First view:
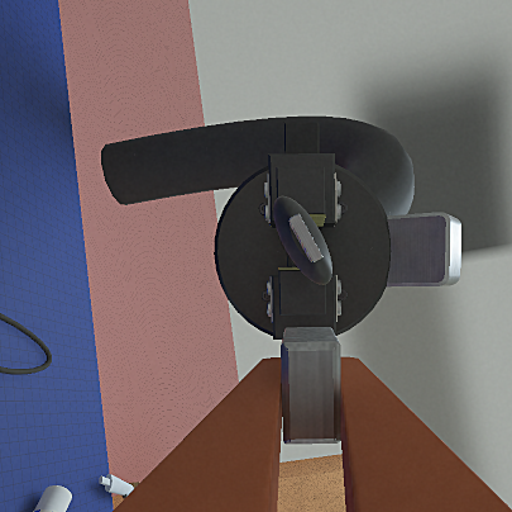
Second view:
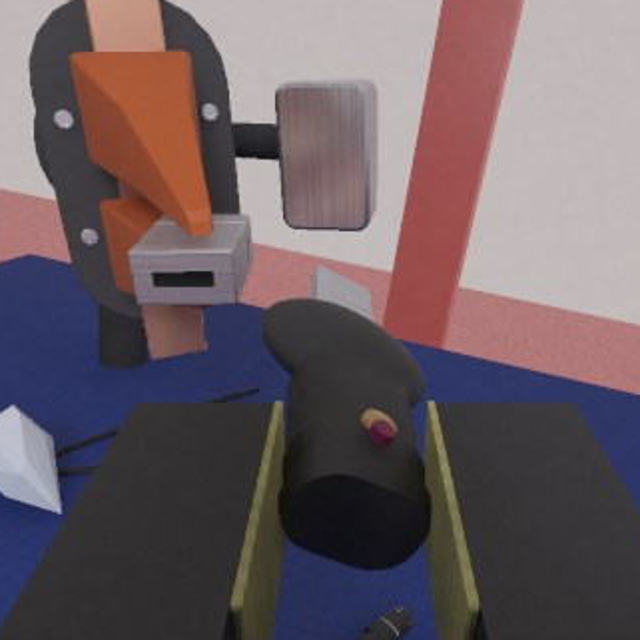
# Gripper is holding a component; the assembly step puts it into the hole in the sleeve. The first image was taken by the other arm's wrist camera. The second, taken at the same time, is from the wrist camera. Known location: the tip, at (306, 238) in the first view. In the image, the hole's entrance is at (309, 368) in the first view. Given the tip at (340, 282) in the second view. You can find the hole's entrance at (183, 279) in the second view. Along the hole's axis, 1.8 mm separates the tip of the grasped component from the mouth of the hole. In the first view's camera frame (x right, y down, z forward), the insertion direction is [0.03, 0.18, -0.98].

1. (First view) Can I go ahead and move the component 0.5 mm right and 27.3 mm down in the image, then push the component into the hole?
No. Roll the component 29° counterclockwise, as seen from its tail end. Then make that move, and push it straight in.
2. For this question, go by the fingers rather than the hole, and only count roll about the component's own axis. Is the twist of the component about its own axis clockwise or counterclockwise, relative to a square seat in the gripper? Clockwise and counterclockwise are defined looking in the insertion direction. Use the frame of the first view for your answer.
clockwise
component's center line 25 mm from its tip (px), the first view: (303, 241)
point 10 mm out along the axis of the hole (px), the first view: (308, 360)
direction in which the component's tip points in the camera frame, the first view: [0.04, 0.21, -0.98]
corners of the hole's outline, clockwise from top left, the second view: (151, 271), (213, 271), (215, 286), (153, 287)
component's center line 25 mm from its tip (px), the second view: (345, 354)
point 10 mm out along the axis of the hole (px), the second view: (169, 302)
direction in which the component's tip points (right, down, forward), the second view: [-0.05, -0.50, 0.87]
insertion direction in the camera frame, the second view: [-0.02, -0.48, 0.88]
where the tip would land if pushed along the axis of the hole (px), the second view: (340, 278)
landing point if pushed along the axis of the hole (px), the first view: (306, 237)
